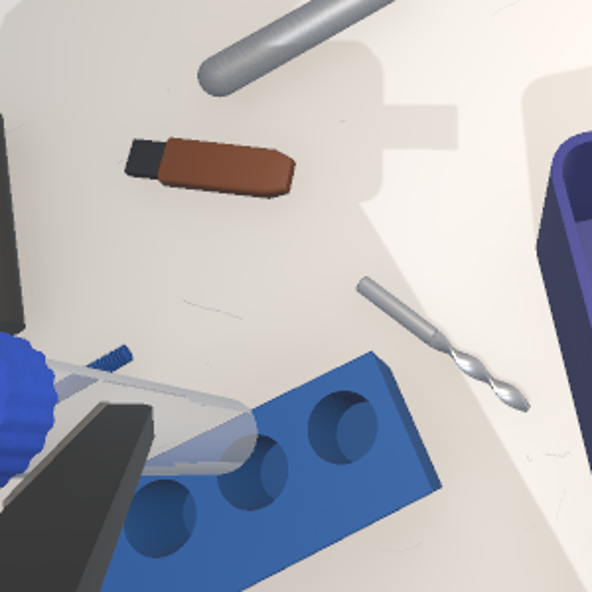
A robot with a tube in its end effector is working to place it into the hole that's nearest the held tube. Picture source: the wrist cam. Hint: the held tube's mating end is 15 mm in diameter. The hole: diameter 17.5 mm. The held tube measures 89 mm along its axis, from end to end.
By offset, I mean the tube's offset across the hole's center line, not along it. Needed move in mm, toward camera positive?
-2.2 mm
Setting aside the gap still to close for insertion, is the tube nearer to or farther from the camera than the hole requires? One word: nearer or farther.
nearer
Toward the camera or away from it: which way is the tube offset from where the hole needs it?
Toward
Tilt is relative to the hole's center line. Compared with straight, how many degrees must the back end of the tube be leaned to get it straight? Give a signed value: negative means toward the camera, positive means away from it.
-3°
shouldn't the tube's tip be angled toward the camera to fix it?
no
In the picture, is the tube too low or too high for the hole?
It's too high in the picture.
